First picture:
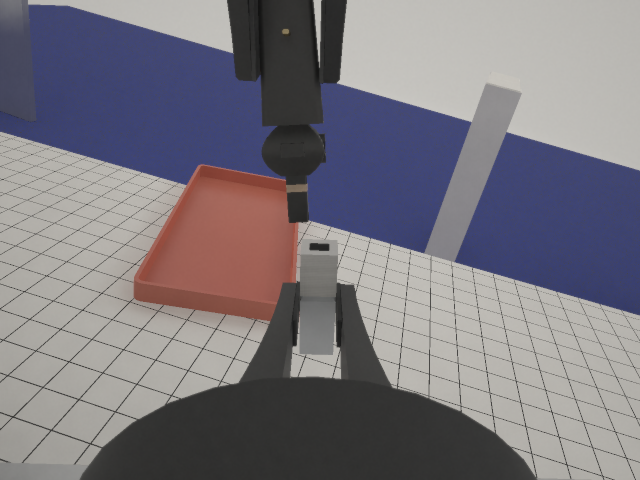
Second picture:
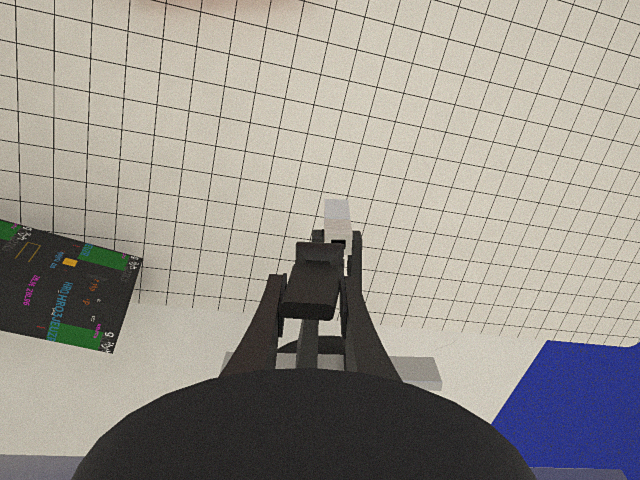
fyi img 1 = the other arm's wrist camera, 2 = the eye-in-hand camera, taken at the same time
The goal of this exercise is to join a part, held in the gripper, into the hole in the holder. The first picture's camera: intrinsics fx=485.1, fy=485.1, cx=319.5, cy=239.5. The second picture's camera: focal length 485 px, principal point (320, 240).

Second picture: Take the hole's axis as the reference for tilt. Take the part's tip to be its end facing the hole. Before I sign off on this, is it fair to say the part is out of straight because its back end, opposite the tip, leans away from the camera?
No

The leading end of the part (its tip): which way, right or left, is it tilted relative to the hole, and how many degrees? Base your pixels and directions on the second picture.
Right, 3°

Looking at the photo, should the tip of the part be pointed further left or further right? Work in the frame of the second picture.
It should be pointed further left.

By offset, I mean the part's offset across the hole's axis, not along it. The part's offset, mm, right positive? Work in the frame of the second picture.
-6.5 mm

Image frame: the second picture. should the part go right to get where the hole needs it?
yes

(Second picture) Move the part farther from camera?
Yes

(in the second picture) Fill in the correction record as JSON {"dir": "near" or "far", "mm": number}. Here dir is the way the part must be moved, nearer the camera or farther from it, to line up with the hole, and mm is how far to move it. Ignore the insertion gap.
{"dir": "far", "mm": 1.3}
